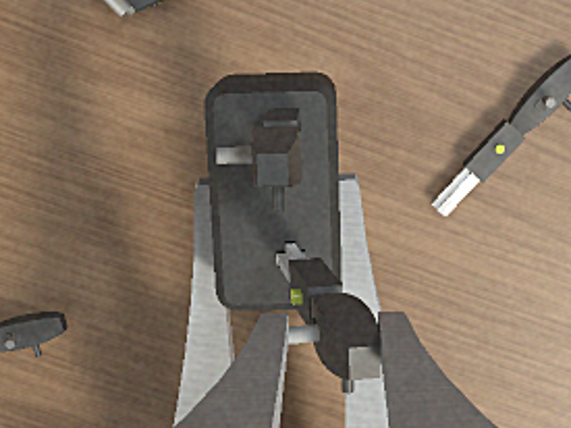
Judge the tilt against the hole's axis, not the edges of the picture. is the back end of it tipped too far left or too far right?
right

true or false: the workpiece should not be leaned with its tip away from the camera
true

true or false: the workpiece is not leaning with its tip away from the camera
false

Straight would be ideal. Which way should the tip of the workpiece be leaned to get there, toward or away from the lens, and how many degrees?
Toward the lens, 2°
